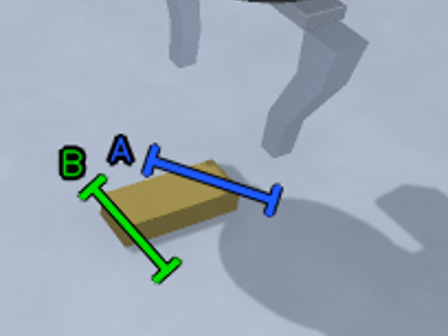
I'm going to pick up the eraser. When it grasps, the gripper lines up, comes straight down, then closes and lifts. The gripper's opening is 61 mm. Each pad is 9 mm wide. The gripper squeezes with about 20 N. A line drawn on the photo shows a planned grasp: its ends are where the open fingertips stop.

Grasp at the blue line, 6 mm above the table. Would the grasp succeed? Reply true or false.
false
